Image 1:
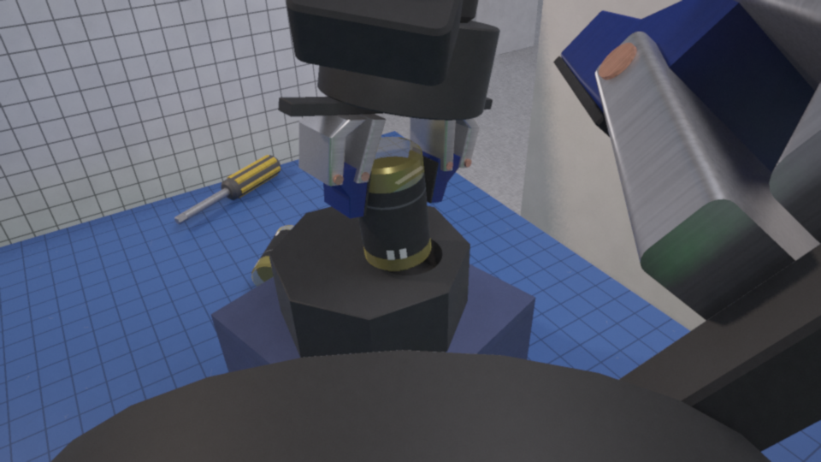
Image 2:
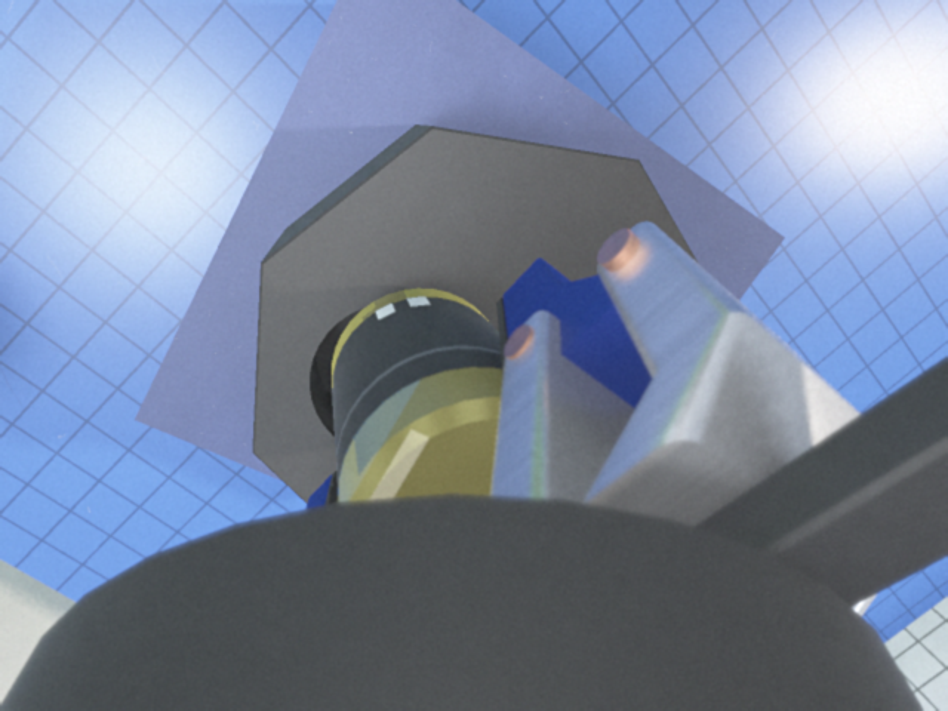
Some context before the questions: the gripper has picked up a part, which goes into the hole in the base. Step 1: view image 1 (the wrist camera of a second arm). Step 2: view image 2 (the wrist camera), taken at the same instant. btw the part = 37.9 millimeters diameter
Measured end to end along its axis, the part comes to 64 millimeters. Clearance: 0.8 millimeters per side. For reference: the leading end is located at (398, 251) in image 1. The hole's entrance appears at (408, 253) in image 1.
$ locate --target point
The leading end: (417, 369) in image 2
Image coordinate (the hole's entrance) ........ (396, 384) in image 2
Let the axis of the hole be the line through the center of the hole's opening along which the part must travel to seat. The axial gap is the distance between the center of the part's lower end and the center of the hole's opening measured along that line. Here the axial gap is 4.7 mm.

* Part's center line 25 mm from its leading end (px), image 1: (393, 215)
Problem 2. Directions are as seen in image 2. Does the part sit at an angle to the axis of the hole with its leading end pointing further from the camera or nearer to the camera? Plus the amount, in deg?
1° further
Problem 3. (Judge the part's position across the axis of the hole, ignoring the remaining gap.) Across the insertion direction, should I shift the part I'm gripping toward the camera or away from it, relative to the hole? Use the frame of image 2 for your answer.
I should shift it away from the camera.
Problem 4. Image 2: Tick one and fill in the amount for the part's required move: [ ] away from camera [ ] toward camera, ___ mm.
Away from camera, 4.7 mm
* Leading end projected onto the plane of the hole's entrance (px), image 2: (416, 361)
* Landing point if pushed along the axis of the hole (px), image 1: (398, 258)
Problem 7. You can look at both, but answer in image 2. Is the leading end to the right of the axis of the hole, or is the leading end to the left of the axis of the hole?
Right
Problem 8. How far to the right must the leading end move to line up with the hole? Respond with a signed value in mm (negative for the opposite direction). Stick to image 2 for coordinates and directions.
-5.4
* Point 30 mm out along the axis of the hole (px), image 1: (407, 210)
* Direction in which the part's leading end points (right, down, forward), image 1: [0.10, 0.81, 0.58]
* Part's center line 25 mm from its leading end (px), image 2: (437, 415)
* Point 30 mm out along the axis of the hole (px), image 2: (403, 445)
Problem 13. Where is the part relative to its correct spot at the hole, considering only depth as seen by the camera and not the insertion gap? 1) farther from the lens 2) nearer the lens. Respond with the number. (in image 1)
2
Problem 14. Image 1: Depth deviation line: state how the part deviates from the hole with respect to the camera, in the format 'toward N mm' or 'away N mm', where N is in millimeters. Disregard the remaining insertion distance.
toward 4.1 mm
